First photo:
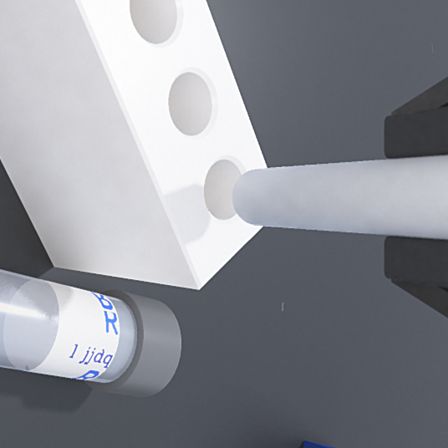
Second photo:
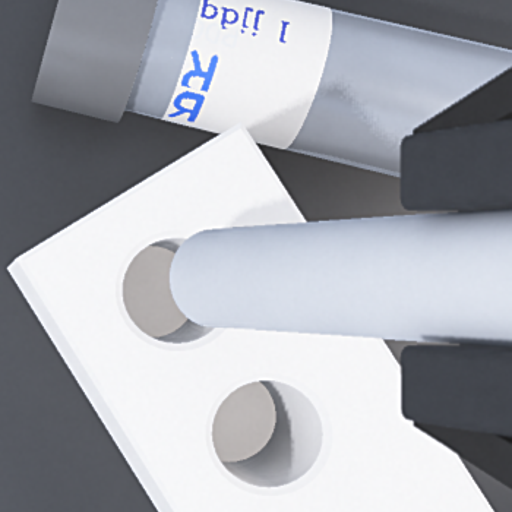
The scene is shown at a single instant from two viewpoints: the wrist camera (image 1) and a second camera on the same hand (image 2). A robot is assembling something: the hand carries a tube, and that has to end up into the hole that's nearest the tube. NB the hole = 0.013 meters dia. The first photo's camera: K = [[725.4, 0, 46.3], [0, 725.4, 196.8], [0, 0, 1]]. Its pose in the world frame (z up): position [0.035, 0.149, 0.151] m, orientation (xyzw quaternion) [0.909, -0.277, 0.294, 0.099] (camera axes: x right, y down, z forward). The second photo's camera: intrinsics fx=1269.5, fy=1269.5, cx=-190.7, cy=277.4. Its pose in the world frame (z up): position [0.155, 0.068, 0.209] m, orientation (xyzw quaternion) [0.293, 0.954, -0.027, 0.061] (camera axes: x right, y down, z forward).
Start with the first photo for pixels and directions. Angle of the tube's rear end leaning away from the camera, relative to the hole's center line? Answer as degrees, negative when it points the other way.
-22
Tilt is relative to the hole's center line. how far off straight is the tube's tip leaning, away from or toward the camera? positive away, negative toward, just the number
+22°
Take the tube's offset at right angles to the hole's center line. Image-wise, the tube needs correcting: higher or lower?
Higher
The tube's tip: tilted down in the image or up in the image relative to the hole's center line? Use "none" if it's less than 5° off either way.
none
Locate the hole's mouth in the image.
(227, 189)
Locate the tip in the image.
(255, 197)
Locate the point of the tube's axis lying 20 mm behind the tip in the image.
(316, 197)
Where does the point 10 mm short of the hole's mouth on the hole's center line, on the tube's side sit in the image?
(267, 190)
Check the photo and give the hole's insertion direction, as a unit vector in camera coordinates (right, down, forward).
[-0.59, -0.02, 0.81]
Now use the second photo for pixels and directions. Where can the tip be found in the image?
(209, 277)
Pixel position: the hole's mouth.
(177, 290)
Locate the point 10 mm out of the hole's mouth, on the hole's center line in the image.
(191, 289)
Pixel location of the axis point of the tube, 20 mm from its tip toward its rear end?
(320, 277)
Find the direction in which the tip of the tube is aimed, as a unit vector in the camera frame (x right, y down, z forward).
[-0.25, 0.00, 0.97]
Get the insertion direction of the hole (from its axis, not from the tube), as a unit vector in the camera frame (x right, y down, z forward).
[0.13, 0.02, 0.99]
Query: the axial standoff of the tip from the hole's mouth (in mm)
8.8
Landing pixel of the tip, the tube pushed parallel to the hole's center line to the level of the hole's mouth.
(196, 279)
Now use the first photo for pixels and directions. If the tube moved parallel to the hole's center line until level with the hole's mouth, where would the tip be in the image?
(220, 196)
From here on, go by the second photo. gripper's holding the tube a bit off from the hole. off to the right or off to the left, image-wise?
to the right
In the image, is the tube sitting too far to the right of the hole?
Yes
